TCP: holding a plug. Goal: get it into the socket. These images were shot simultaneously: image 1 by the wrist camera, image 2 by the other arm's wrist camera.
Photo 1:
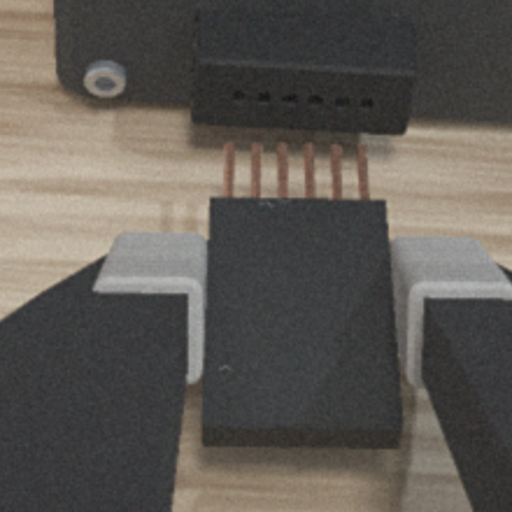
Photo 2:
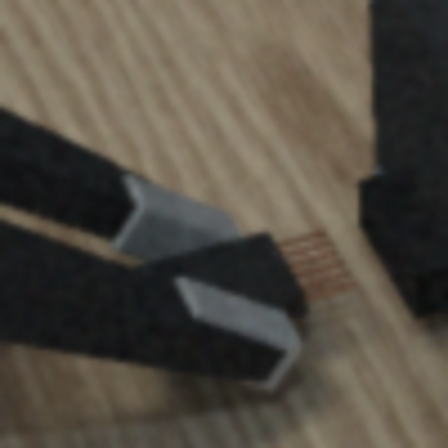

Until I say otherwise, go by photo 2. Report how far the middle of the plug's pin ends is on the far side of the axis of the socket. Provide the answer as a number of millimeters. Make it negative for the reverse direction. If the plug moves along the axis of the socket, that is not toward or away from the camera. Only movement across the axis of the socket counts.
0.6
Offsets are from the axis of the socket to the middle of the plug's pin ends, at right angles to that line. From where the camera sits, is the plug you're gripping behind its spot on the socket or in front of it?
Behind
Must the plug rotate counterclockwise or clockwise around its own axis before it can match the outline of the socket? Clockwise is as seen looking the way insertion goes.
Clockwise
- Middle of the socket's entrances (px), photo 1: (303, 100)
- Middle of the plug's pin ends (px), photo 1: (295, 146)
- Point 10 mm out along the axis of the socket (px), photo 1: (305, 176)
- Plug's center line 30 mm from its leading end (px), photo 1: (301, 415)
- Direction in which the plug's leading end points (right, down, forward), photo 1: [0.01, -0.72, 0.69]
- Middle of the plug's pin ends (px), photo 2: (341, 257)
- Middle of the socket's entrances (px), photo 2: (384, 249)
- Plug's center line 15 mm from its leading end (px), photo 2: (240, 285)
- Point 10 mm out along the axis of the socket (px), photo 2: (318, 268)
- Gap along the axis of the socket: 6.3 mm
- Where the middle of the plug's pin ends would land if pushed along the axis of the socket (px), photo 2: (382, 245)
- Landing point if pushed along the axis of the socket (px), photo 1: (294, 100)
